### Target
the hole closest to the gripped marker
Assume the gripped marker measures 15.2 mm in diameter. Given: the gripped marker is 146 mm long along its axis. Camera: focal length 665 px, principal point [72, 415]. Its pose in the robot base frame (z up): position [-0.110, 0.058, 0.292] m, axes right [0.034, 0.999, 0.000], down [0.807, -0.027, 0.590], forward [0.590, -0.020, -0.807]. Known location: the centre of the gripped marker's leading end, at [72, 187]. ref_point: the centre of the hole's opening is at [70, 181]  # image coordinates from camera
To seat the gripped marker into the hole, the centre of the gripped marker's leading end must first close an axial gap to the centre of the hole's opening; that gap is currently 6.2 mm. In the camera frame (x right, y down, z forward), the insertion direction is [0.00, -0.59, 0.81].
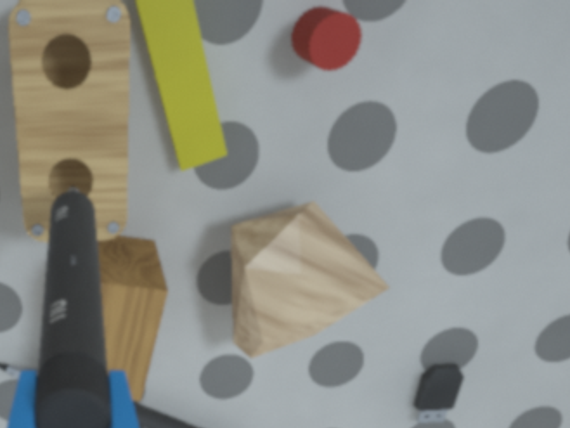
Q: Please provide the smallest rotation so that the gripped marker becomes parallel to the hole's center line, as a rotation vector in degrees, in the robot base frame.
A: [0, 0, 0]
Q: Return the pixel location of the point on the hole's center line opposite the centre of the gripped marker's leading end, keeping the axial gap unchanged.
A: [70, 186]
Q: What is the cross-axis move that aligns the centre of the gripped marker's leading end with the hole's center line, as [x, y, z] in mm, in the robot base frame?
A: [-0.4, -0.8, 0.0]
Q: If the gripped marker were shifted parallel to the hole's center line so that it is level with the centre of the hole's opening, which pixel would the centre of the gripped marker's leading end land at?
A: [72, 182]
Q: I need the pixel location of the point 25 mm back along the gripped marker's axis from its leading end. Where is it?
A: [72, 210]
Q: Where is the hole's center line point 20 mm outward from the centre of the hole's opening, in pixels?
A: [70, 198]
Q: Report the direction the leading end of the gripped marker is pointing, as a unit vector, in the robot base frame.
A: [0.00, 0.00, -1.00]
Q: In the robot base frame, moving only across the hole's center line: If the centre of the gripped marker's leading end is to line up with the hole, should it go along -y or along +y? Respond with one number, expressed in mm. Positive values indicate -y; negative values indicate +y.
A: +0.8
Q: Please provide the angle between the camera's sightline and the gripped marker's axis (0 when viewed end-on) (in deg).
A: 17
